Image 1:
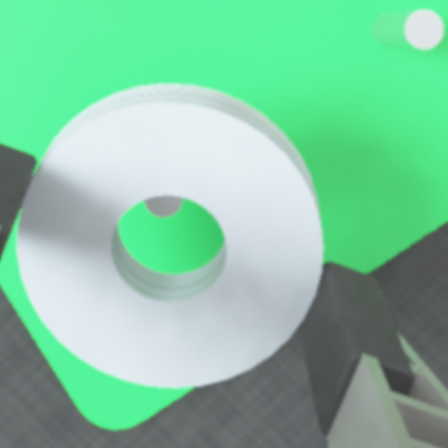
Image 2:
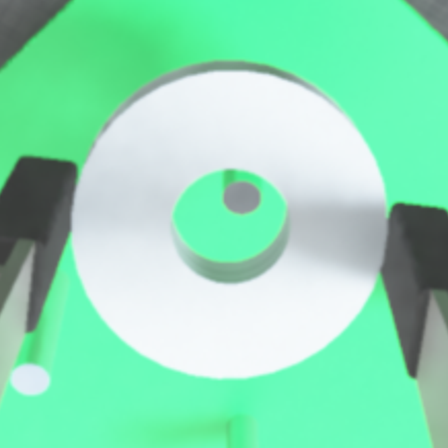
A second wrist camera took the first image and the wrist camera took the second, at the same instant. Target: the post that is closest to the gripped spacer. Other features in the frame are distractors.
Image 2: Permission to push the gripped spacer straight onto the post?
No. Swing the gripped spacer's rear end 2° left and 16° farther from the camera, pivoting on its leading end. Then push it straight on.
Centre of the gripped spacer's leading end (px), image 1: (173, 223)
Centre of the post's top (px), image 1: (163, 197)
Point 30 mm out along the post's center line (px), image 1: (168, 225)
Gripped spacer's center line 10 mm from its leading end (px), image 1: (168, 249)
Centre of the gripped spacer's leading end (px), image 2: (228, 206)
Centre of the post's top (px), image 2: (241, 198)
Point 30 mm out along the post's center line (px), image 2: (242, 312)
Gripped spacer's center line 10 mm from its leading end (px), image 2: (230, 226)
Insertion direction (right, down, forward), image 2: [-0.01, -0.39, 0.92]
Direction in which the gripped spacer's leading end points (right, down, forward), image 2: [-0.05, -0.12, 0.99]
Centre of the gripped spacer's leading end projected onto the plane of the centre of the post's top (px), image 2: (228, 183)
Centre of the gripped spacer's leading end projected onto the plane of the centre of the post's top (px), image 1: (171, 216)
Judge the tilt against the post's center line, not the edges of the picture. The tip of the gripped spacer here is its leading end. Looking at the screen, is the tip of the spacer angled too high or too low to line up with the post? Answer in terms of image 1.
Too high
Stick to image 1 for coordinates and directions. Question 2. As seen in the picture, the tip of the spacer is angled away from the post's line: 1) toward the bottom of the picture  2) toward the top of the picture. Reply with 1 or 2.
2
